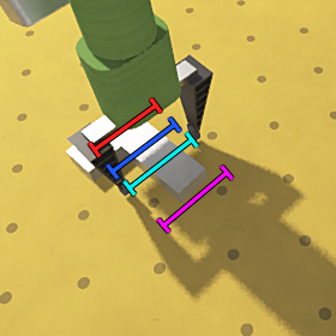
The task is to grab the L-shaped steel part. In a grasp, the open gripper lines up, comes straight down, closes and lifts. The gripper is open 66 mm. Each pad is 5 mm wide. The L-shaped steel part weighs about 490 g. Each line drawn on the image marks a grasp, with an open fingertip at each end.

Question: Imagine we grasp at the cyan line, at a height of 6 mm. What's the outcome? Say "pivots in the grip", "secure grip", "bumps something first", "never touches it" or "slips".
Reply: secure grip
